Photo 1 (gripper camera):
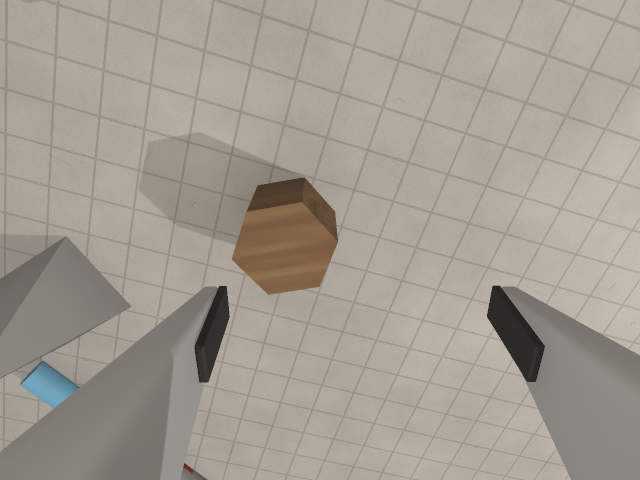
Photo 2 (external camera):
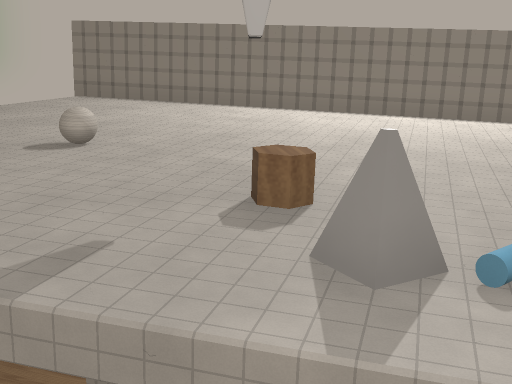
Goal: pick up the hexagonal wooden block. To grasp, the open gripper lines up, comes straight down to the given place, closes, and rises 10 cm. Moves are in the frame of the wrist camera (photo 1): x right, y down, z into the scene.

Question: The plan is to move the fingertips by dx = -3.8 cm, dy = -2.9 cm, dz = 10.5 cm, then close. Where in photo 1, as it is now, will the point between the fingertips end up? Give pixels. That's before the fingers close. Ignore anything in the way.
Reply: [261, 211]

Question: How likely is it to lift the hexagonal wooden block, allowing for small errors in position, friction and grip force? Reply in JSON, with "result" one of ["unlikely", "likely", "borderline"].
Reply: {"result": "unlikely"}

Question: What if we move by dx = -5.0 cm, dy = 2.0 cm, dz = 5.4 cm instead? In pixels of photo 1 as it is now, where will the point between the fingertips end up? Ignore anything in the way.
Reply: [211, 335]

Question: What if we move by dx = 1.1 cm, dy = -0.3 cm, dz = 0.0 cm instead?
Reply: [403, 290]
